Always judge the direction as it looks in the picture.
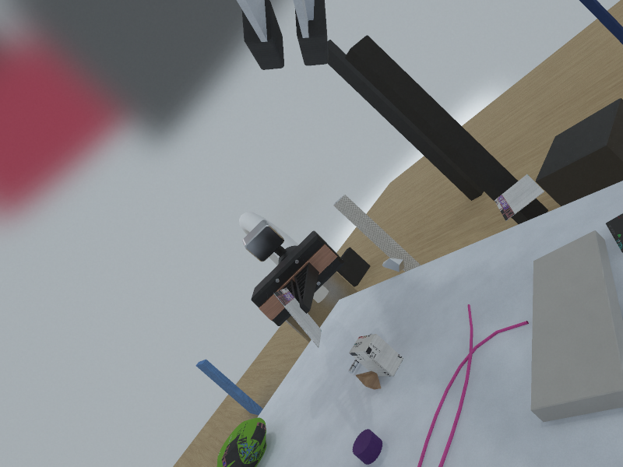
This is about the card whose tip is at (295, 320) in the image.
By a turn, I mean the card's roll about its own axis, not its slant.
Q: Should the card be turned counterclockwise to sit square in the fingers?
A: Yes
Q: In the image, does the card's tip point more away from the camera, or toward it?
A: Toward
